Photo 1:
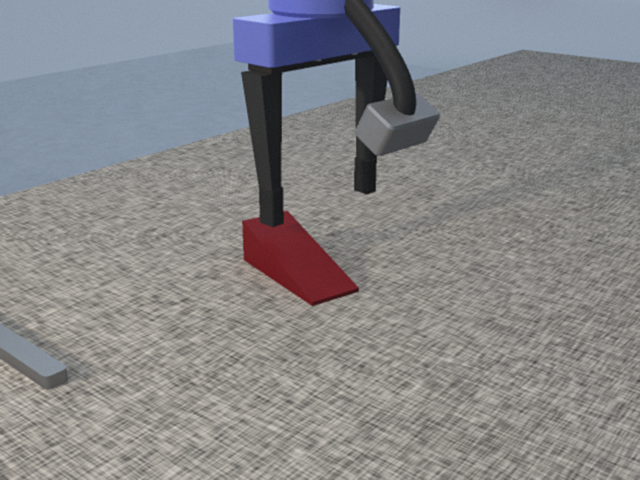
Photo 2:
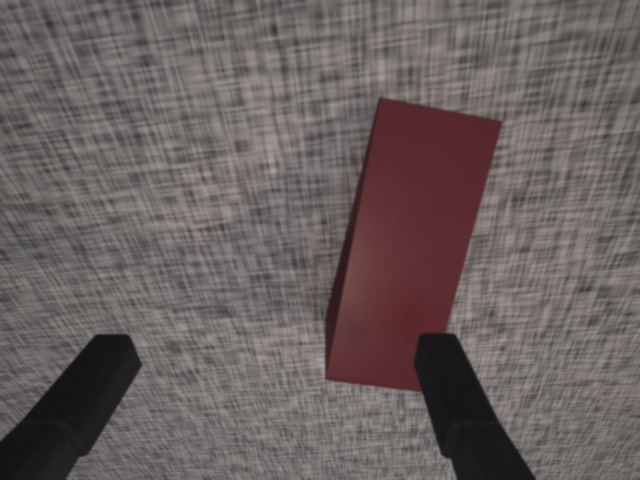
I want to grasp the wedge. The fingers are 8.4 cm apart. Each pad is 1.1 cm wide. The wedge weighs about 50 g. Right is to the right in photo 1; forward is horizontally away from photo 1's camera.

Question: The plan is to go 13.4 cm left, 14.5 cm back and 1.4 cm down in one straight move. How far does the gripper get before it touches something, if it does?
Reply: All the way
